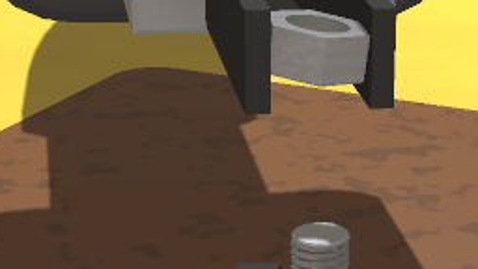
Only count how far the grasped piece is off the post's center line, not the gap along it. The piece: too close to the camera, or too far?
Too far
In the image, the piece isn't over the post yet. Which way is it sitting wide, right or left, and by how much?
Left, 1 mm
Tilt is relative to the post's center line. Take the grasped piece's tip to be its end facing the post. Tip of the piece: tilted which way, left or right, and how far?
7° to the left
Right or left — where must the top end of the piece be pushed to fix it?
It must be pushed to the left.
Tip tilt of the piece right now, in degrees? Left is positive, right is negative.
+7°
